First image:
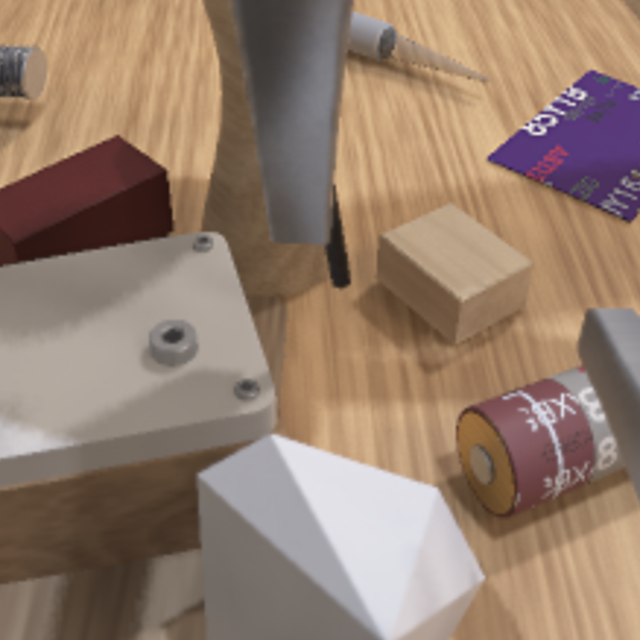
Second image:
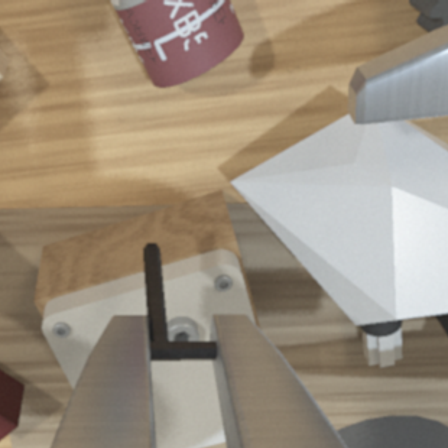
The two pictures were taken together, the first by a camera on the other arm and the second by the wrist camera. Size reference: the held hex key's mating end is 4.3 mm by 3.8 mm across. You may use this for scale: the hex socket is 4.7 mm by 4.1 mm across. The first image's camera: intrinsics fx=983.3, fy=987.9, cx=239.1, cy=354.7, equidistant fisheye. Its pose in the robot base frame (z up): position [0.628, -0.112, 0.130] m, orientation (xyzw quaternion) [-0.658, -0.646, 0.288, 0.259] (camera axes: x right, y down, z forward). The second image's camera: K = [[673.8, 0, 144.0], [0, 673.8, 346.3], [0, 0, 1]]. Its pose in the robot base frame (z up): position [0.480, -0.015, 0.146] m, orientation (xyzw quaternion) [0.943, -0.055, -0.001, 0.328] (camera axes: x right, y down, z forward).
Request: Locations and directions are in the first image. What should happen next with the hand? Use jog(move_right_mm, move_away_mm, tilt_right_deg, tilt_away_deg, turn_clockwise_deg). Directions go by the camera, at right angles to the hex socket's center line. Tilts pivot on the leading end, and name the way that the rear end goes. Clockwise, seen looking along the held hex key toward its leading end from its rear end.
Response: jog(-34.6, -5.0, 9, -1, -19)
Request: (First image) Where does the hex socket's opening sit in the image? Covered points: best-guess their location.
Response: (172, 334)
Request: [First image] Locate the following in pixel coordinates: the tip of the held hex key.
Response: (342, 282)
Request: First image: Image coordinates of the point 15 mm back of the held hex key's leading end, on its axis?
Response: (331, 223)
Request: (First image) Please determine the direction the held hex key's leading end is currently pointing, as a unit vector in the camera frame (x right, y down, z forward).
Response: [0.20, 0.71, 0.68]
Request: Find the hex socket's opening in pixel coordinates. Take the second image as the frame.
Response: (182, 339)
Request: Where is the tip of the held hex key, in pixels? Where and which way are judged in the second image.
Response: (151, 248)
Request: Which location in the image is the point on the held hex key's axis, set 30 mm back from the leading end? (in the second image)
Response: (158, 337)
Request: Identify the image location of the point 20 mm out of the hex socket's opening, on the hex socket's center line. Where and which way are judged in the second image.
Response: (188, 385)
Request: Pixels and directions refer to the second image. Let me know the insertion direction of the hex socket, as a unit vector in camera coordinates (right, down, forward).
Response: [-0.03, -0.62, 0.78]
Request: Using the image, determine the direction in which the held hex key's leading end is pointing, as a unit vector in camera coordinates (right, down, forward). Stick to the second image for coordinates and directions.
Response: [-0.04, -0.73, 0.68]
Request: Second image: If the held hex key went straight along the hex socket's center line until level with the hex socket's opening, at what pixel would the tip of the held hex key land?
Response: (150, 233)
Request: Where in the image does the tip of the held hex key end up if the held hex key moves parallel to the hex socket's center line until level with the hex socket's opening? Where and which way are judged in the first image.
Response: (341, 310)
